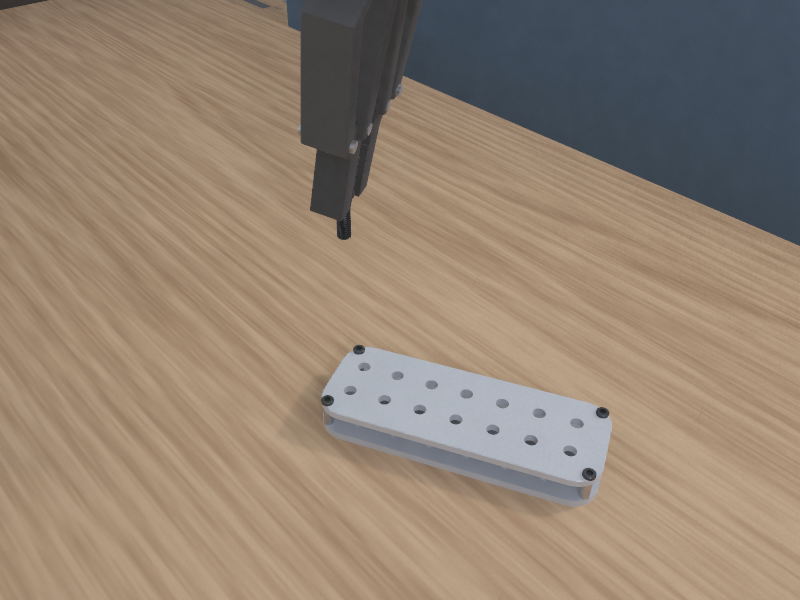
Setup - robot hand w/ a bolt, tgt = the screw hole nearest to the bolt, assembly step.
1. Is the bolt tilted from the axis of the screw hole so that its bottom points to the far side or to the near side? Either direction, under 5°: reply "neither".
neither
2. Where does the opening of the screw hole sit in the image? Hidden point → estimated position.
[350, 390]
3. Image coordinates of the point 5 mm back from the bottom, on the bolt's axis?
[343, 226]
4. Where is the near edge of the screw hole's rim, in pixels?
[350, 395]
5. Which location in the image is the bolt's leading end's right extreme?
[351, 236]
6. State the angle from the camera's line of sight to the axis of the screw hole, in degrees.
45°
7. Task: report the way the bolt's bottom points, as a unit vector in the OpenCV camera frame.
[-0.02, 0.79, 0.62]
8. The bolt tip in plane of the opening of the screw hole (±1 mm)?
no
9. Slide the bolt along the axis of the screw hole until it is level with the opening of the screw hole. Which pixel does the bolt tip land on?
[349, 390]
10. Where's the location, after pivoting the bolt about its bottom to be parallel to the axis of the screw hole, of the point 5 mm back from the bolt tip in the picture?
[343, 226]
